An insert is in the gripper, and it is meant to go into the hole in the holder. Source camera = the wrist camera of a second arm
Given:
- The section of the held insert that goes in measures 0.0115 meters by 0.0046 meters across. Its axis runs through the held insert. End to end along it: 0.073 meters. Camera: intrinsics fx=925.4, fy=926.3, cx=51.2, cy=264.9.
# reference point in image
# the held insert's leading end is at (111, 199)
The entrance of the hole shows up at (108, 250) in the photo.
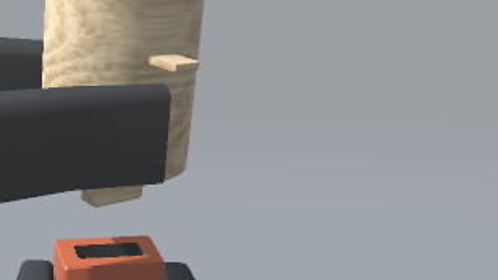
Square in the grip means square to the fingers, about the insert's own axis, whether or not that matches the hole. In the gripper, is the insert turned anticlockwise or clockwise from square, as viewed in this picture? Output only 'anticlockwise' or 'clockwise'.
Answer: anticlockwise
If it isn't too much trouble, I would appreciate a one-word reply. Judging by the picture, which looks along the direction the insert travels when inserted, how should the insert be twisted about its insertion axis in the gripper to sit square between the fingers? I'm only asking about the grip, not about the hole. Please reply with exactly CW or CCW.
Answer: CW
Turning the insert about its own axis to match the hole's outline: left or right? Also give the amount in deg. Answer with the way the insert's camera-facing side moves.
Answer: left, 25.6°
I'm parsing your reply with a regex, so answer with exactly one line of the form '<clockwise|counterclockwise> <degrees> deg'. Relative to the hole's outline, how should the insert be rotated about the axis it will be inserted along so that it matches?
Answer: clockwise 25.6 deg
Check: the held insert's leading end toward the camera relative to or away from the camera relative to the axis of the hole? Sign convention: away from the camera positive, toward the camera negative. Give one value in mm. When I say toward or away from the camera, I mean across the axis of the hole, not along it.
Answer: 4.8
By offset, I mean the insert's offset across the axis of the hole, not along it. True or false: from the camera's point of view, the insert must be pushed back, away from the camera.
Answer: False
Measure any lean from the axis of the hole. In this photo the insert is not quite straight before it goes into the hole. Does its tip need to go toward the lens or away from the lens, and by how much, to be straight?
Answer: Away from the lens, 2.6°
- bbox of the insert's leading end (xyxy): [81, 191, 140, 207]
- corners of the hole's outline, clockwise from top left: (73, 245), (137, 242), (144, 255), (78, 258)
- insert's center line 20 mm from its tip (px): (119, 96)
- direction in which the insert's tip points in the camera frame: [-0.04, 0.91, 0.42]
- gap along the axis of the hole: 8.6 mm
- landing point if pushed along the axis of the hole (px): (109, 239)
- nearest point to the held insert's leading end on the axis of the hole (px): (110, 209)
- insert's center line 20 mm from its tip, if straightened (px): (117, 97)
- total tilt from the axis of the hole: 2.8°
